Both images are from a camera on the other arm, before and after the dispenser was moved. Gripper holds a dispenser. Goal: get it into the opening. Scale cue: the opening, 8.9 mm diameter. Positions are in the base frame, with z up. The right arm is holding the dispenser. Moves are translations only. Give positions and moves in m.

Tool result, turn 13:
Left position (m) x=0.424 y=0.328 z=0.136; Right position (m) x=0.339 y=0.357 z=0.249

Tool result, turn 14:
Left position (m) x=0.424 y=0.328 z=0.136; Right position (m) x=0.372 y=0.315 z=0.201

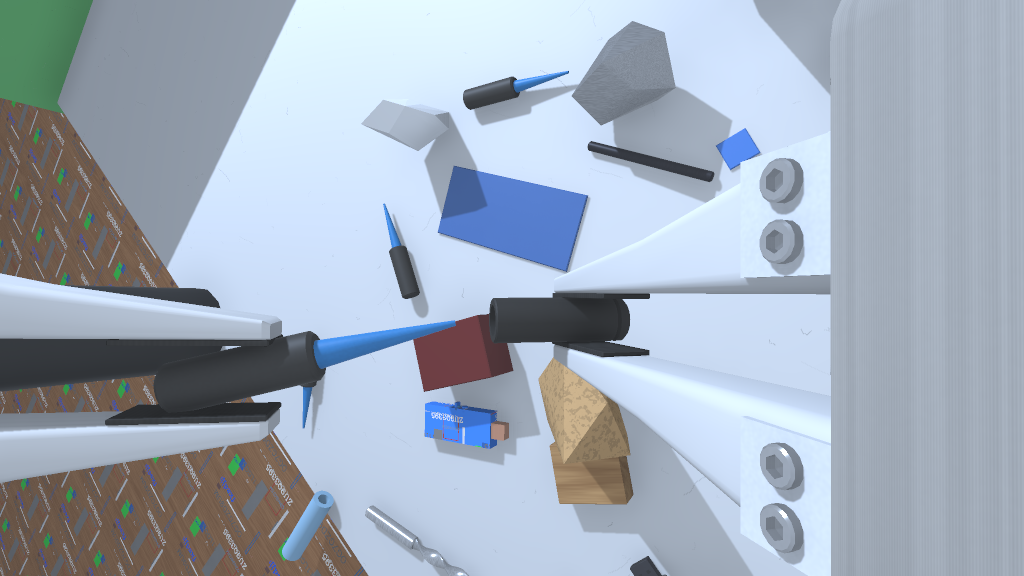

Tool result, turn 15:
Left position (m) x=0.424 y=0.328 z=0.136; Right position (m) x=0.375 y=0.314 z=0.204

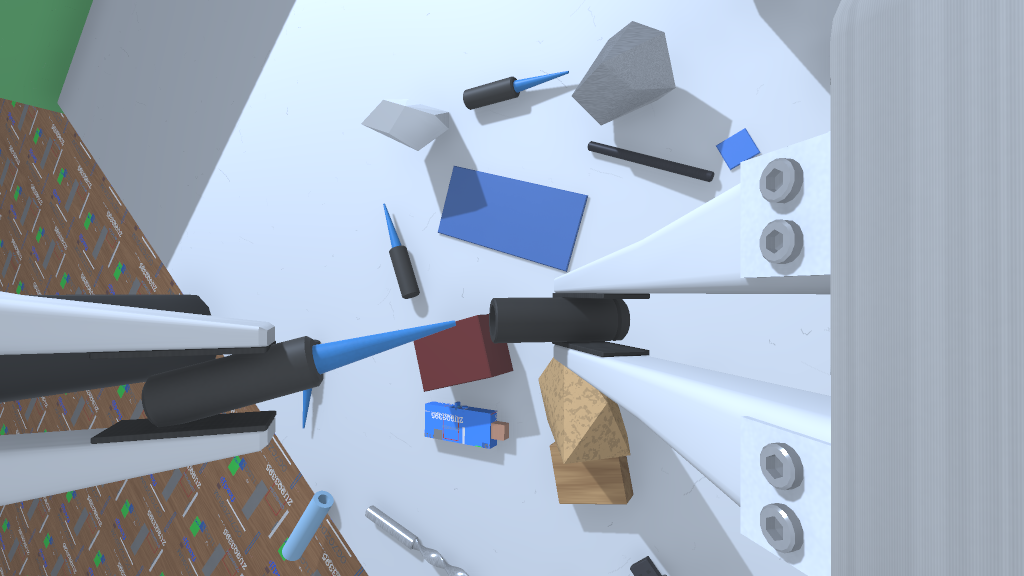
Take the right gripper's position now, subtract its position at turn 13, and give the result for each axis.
x=0.036 y=-0.043 z=-0.045
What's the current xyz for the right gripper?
x=0.375 y=0.314 z=0.204
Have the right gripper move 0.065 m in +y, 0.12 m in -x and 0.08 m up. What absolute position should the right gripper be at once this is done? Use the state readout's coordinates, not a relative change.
x=0.255 y=0.379 z=0.284
